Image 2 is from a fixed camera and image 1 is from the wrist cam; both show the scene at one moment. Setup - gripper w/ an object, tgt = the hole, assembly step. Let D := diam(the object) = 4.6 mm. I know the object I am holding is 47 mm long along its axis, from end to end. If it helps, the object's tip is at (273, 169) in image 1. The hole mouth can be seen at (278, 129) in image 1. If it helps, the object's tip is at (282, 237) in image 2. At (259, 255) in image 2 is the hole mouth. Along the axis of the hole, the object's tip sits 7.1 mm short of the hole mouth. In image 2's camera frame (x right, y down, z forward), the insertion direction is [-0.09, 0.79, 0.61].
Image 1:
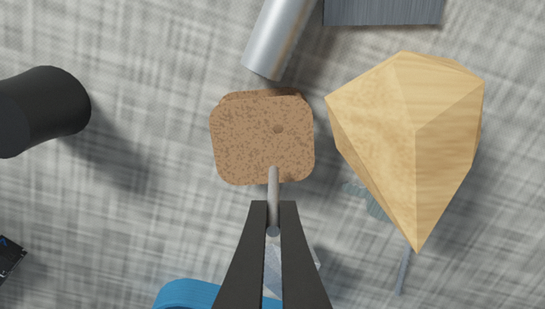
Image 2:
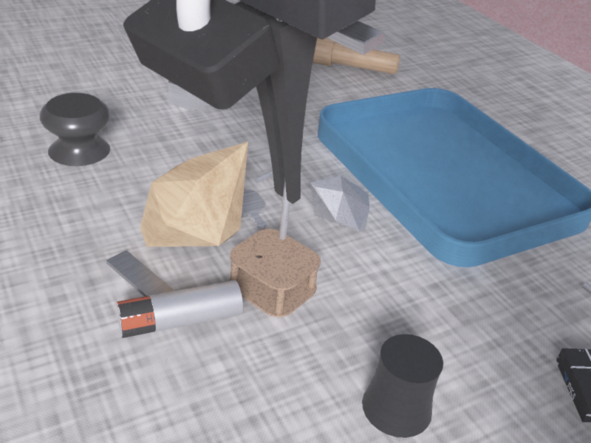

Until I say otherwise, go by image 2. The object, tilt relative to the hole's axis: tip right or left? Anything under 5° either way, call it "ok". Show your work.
Tip at (282, 237)
20 mm back along its center line: (285, 211)
If it were straight, that would be at (285, 211)
The difference has a component of 0.0 px left
At about 1.65 px/mm, that's 0.0 / 1.65 = 0.0 mm
Its back end leans asin(0.0 / 20) = 0° that way
Final answer: ok
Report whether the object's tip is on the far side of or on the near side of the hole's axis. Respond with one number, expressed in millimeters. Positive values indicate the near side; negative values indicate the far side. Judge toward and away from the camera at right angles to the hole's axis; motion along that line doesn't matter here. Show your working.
Image 2: tip at (282, 237), hole at (259, 255)
Image 1: tip at (273, 169), hole at (278, 129)
Let g be the gap along the axis, d the offset away from image 2's camera, and s the offset to the right in image 2
s ≈ 13.4 mm
In image 2 it looks 12.5 mm out along the axis: 0.76 g + 0.65 d - 0.01 s = 12.5
In image 1 it looks -2.9 mm across the axis (right is positive): 0.65 d - 0.76 s = -2.9
Solving: g = 7.0 mm, d = 11.2 mm
Final answer: -11.2
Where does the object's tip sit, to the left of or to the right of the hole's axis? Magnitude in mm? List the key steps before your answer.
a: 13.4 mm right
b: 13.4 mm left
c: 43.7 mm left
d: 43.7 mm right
Tip at (282, 237), hole at (259, 255)
Gap along the axis ≈ 7.1 mm
Pushed straight in, it lands at (281, 245)
Its miss has a component of 21.6 px right
Scale that way ≈ 1.61 px/mm
Offset = 21.6 / 1.61 = 13.4 mm
Final answer: a
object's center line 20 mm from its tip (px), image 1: (273, 190)
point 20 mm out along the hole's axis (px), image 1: (279, 144)
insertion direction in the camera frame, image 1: [0.01, -0.38, 0.93]
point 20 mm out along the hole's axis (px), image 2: (261, 230)
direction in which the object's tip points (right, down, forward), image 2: [-0.09, 0.79, 0.61]
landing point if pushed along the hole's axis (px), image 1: (273, 163)
